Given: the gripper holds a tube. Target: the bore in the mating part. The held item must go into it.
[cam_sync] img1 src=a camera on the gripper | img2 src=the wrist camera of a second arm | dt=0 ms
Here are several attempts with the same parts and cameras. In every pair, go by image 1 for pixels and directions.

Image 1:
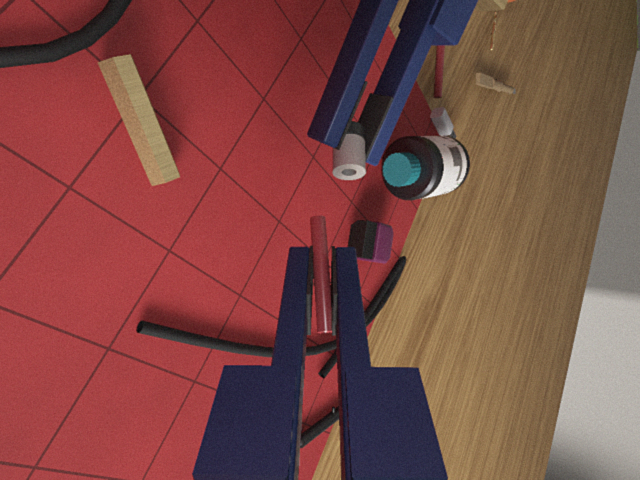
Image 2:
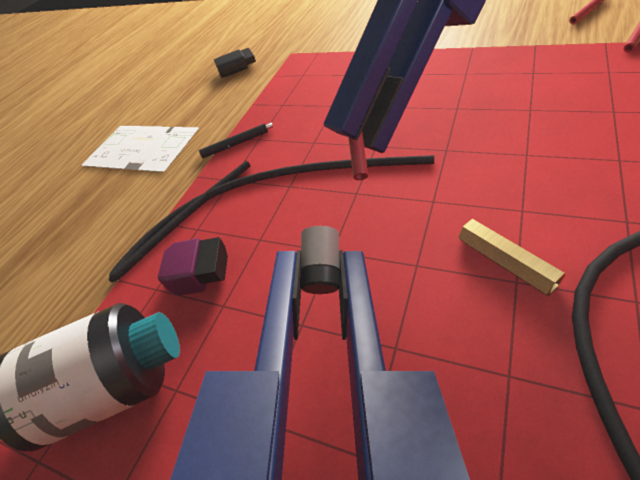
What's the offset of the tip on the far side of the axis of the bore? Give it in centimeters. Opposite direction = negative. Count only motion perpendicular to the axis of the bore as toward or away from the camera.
-1.14

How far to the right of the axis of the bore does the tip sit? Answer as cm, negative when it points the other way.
-1.41

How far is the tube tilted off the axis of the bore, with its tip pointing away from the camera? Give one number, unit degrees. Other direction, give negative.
-1

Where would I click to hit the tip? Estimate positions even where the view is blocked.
(317, 218)

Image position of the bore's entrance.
(349, 172)

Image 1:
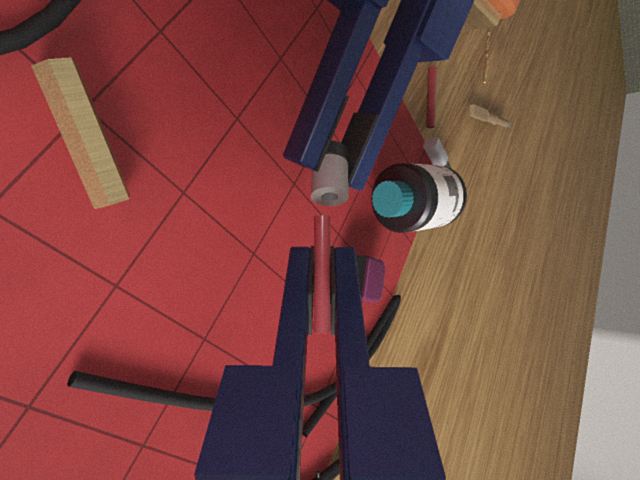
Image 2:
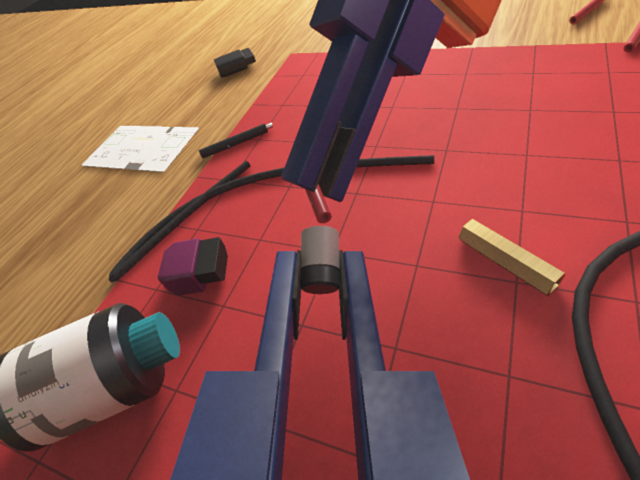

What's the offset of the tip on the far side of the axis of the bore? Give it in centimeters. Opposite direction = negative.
0.07

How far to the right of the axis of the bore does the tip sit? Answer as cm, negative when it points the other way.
-0.30

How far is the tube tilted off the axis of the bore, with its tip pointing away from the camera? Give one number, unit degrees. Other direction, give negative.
-25

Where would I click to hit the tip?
(322, 215)

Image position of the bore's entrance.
(329, 196)
